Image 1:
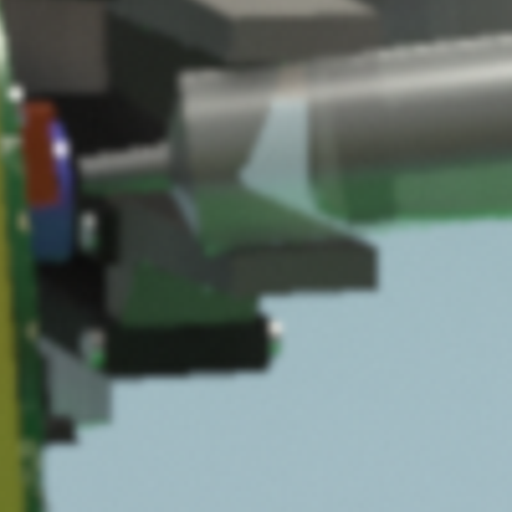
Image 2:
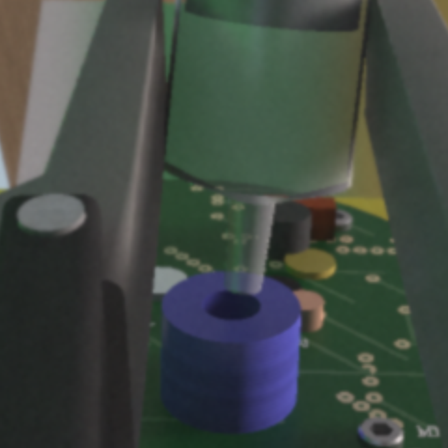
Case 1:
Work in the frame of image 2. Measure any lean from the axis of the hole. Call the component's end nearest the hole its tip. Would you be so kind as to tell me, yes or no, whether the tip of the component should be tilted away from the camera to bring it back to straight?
Yes
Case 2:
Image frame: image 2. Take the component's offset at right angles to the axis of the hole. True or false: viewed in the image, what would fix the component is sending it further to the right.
False
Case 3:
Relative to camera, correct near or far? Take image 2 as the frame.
Far
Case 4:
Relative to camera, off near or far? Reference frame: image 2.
Near
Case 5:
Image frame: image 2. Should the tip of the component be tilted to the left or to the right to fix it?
The tip should be tilted to the right.
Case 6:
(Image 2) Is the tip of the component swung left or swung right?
It's swung left.
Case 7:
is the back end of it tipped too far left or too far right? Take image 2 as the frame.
right
